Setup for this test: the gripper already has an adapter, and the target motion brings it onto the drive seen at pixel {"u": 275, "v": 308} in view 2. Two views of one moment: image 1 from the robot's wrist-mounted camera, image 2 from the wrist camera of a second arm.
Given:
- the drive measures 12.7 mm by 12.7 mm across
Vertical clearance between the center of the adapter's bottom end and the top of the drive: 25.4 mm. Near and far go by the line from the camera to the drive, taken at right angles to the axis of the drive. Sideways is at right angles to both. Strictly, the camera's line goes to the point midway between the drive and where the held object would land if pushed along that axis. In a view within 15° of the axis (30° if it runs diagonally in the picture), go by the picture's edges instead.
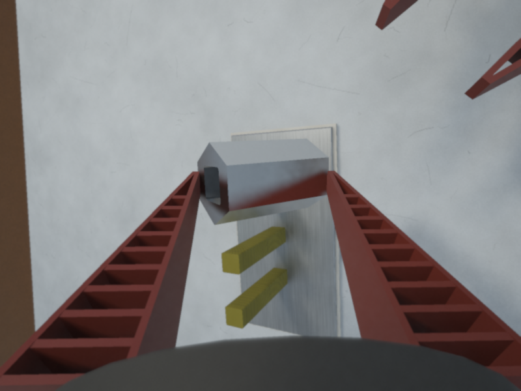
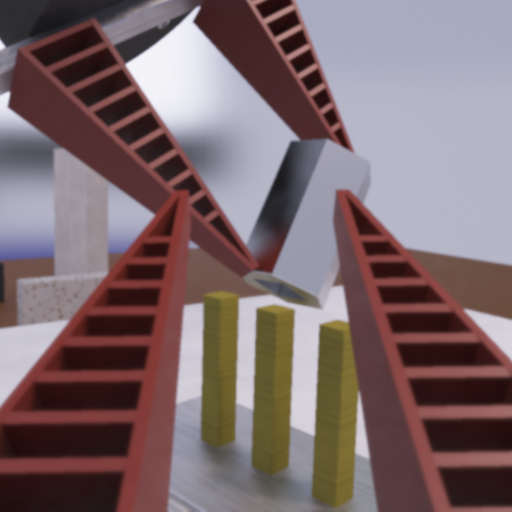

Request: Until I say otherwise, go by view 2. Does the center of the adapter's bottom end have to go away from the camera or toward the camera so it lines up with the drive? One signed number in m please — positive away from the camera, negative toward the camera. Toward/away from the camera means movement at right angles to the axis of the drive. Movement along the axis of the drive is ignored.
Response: +0.0825

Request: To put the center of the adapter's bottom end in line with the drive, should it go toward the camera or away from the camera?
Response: Away

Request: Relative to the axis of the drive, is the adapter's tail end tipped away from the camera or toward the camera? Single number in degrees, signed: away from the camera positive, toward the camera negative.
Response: +24

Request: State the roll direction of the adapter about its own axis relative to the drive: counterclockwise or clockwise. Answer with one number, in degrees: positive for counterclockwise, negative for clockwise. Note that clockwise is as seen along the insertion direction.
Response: -3

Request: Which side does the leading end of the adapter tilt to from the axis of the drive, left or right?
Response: Left

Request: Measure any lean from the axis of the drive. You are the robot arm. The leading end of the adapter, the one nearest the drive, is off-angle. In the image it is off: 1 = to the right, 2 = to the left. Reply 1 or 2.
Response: 2
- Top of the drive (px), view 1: [230, 263]
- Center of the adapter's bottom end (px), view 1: [307, 173]
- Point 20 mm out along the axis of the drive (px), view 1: [211, 275]
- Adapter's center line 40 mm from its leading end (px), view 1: [224, 183]
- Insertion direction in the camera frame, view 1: [0.46, -0.14, 0.88]
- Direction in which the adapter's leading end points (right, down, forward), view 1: [0.85, -0.12, 0.52]
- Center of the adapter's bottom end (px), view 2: [280, 289]
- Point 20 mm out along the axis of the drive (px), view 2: [277, 263]
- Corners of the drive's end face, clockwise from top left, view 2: [255, 308], [274, 304], [296, 309], [276, 313]
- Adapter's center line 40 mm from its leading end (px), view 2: [326, 175]
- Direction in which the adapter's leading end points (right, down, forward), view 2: [-0.38, 0.89, -0.27]
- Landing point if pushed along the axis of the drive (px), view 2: [277, 371]
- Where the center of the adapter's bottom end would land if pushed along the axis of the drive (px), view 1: [324, 169]
